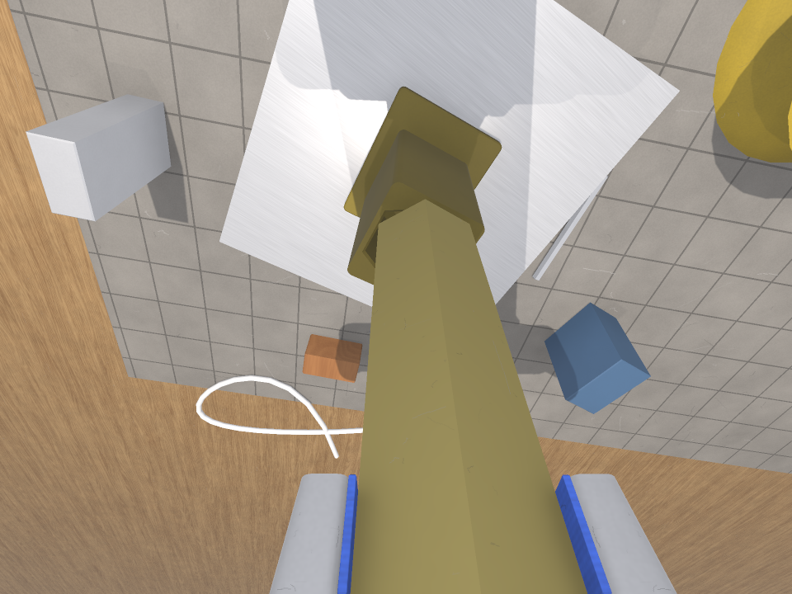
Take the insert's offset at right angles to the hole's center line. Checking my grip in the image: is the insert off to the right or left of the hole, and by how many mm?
Right, 3.8 mm
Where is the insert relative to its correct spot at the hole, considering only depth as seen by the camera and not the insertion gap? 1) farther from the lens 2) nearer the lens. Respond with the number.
2
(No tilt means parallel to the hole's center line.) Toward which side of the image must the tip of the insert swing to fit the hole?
Right
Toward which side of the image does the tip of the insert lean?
Left
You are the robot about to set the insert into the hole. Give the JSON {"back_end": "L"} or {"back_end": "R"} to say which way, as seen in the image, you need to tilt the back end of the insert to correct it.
{"back_end": "L"}
